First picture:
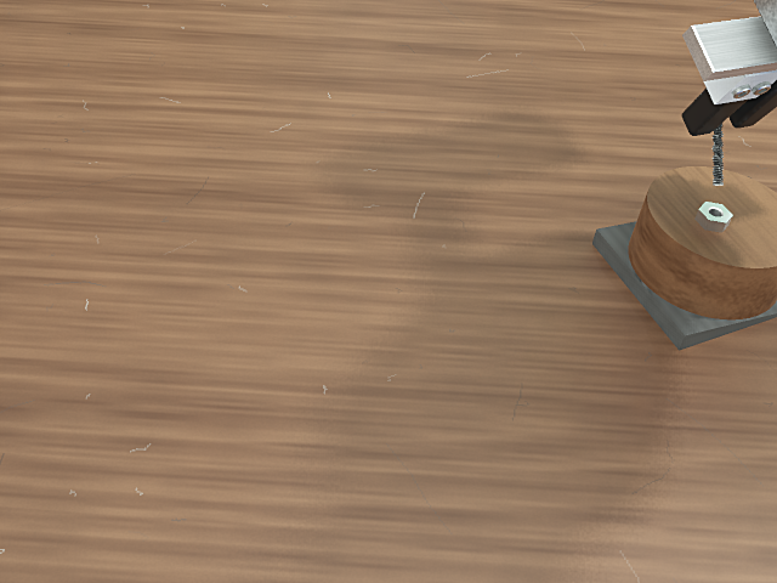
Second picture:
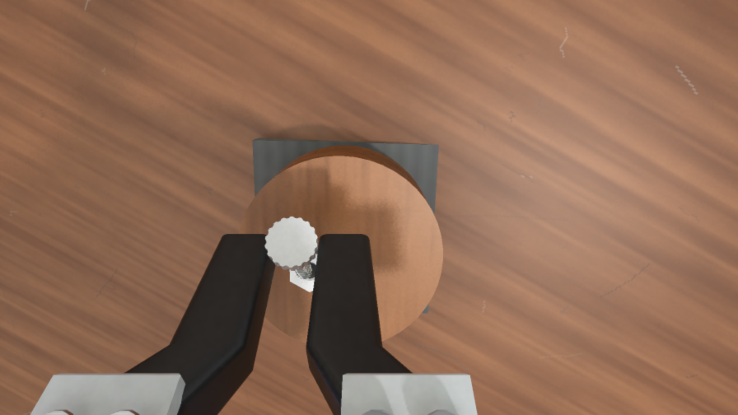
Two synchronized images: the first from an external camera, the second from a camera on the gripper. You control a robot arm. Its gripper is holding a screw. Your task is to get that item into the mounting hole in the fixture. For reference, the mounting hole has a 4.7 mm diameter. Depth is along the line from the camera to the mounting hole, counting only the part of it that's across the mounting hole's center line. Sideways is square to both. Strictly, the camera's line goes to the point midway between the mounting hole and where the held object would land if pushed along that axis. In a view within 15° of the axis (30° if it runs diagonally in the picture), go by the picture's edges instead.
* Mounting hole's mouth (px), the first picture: [715, 212]
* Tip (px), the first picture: [718, 184]
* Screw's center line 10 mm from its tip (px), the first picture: [717, 156]
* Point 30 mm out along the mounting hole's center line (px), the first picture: [745, 142]
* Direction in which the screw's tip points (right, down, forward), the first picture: [0.06, 0.98, 0.18]
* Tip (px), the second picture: [304, 271]
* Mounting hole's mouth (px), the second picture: [309, 271]
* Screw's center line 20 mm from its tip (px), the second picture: [296, 254]
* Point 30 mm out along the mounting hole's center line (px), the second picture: [289, 329]
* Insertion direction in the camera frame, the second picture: [0.00, -0.26, 0.97]
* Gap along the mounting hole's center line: 9.2 mm
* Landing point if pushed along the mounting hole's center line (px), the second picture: [309, 258]
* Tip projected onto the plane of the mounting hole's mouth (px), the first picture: [709, 205]

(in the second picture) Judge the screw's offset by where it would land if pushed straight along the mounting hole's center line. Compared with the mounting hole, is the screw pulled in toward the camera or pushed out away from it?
Pulled in

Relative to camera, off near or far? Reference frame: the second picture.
Near

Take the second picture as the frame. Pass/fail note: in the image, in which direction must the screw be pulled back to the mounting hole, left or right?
Right

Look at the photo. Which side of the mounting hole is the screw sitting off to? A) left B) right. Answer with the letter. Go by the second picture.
A

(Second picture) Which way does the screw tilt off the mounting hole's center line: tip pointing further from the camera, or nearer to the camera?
Further

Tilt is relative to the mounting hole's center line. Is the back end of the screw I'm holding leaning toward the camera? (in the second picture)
Yes.
